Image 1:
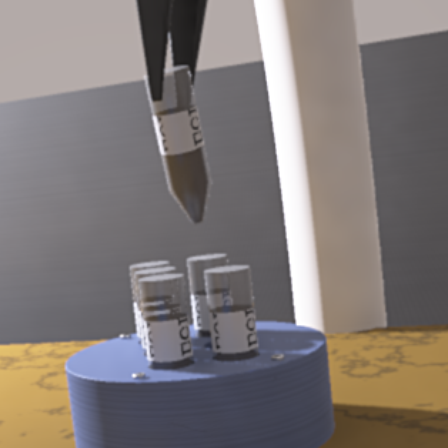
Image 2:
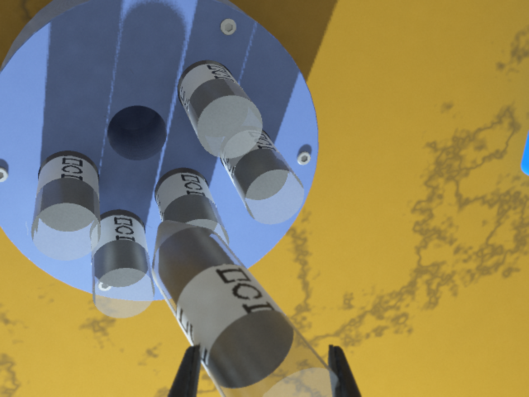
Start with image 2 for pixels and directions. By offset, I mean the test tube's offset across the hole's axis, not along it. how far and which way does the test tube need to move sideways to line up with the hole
2.2 mm left
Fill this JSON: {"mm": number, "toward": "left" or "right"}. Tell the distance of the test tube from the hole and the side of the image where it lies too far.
{"mm": 2.2, "toward": "right"}
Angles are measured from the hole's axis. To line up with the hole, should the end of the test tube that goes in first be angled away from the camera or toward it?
away
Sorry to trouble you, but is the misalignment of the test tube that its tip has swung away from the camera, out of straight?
No
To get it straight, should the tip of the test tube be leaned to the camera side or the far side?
Lean it 3° to the far side.
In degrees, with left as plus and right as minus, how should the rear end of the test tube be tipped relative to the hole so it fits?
+12°
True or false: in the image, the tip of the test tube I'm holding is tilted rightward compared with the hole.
False
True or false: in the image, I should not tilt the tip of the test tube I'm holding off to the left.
True
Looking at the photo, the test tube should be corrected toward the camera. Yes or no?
Yes
